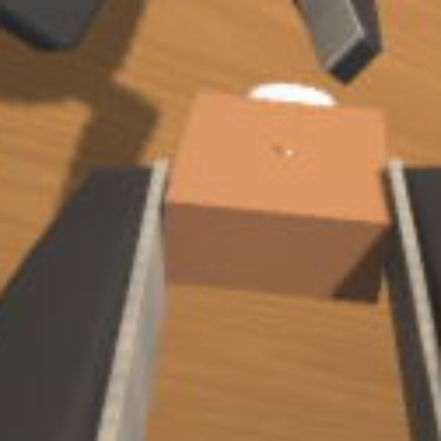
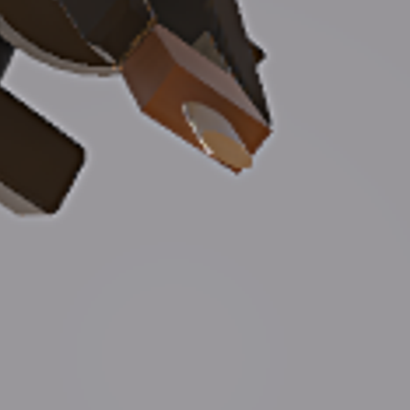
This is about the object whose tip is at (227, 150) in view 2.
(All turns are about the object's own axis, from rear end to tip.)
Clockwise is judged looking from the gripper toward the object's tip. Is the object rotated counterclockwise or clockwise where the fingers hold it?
Clockwise

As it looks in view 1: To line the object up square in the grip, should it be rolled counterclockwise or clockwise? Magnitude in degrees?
Counterclockwise, 5 degrees
